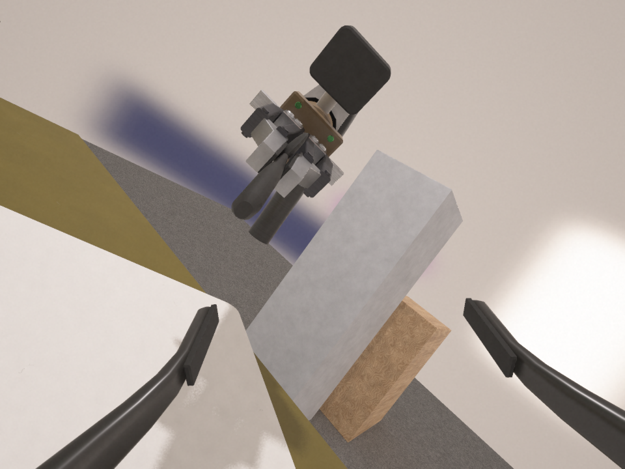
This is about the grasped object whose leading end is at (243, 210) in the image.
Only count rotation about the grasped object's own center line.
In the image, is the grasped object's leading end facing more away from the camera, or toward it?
Toward
